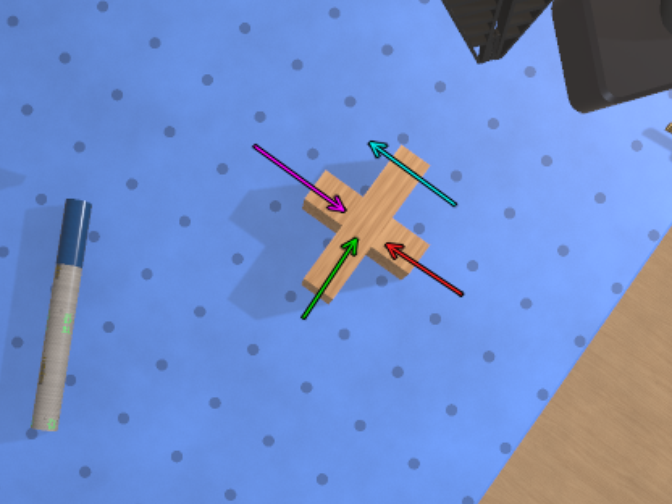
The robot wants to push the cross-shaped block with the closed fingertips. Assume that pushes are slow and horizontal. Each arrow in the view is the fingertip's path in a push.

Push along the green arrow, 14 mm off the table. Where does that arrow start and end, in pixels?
From [303, 317] to [355, 239]

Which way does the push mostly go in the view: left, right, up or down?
up

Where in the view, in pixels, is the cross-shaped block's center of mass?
[364, 226]

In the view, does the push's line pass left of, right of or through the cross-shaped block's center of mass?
Through it

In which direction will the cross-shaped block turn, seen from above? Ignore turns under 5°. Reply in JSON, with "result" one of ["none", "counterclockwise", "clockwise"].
{"result": "none"}
